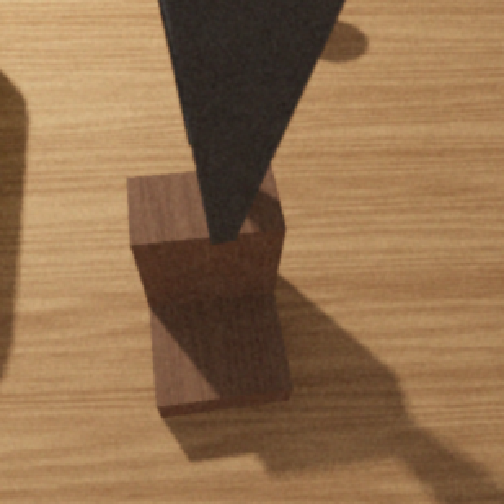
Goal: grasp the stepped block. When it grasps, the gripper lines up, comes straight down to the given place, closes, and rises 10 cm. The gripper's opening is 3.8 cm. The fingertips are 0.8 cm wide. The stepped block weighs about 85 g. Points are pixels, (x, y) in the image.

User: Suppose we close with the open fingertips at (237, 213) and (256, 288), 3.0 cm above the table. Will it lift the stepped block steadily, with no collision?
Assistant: Yes
